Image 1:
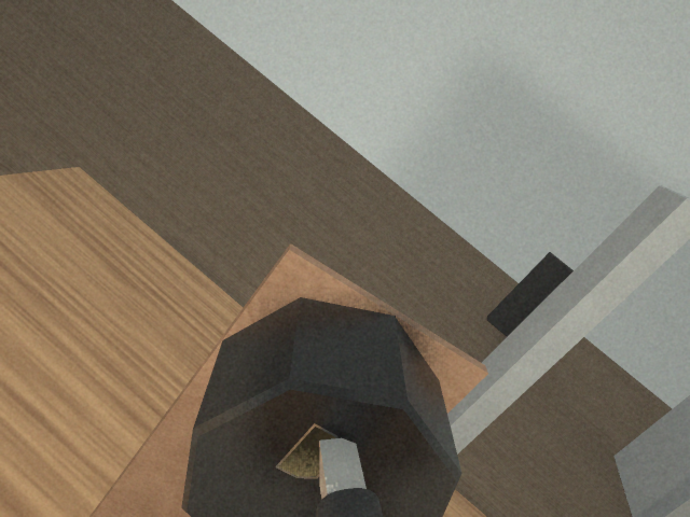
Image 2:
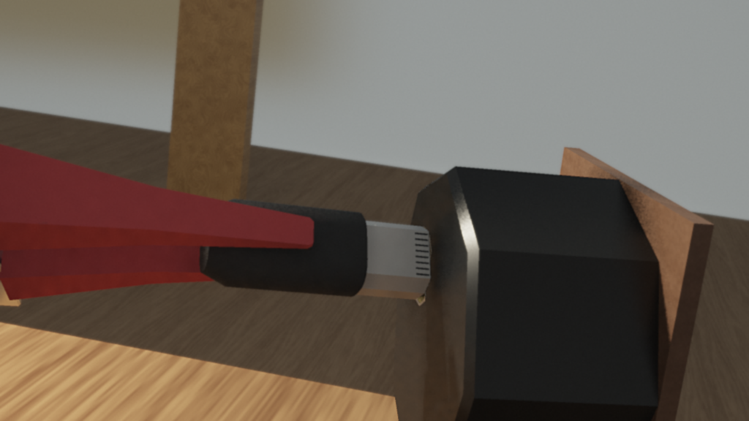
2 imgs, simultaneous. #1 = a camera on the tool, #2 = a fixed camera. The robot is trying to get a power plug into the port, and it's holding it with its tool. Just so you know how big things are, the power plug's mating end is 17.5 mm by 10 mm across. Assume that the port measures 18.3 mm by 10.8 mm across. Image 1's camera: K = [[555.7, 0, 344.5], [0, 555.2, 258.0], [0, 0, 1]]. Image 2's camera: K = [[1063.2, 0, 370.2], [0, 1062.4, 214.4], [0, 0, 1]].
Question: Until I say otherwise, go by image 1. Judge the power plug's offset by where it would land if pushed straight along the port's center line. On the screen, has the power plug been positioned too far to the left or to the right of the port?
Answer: It has been positioned too far to the right.

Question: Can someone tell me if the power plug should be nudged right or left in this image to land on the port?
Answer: It should be nudged left.

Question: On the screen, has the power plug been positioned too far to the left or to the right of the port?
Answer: It has been positioned too far to the right.

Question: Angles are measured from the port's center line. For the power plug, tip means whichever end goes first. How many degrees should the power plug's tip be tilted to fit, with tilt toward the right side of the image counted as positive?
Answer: 9°

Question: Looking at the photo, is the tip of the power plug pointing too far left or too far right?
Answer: It's pointing too far left.

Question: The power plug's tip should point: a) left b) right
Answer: b

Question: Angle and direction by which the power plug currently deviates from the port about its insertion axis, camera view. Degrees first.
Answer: 35° counterclockwise
